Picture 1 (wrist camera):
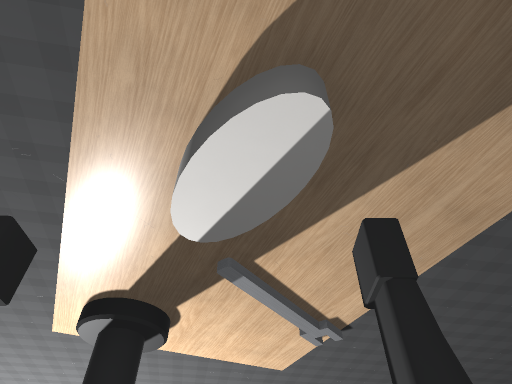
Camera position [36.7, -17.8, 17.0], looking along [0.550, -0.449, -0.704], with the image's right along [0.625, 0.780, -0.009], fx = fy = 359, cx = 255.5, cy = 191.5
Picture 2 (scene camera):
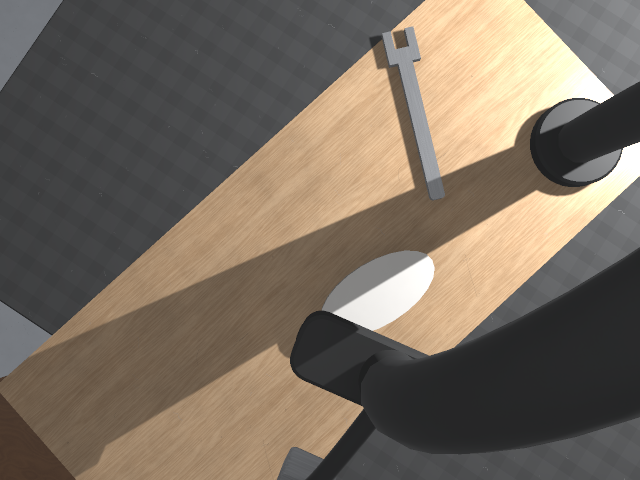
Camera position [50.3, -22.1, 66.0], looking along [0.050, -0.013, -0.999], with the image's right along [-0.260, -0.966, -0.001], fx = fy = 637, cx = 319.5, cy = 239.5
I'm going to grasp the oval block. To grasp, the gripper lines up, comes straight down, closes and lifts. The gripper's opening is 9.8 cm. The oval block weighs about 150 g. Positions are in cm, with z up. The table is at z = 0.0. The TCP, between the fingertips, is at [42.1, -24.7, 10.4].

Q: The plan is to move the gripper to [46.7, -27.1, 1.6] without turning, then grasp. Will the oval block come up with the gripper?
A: Yes

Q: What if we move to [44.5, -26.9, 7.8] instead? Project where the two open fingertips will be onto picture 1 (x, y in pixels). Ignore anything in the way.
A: [85, 234] and [324, 235]

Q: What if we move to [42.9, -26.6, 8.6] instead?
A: [43, 227] and [309, 228]
